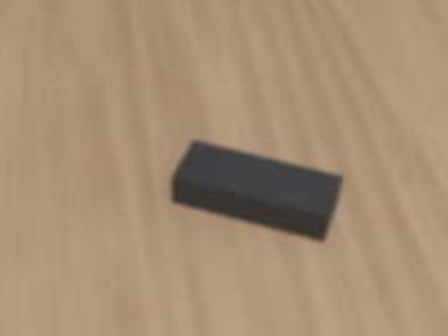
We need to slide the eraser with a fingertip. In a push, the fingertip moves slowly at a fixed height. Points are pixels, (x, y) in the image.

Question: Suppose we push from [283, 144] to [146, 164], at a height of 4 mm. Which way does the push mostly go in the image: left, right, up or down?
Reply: left

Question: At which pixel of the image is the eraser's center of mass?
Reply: [256, 189]

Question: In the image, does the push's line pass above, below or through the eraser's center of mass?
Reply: Above it

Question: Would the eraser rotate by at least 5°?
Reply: Yes.
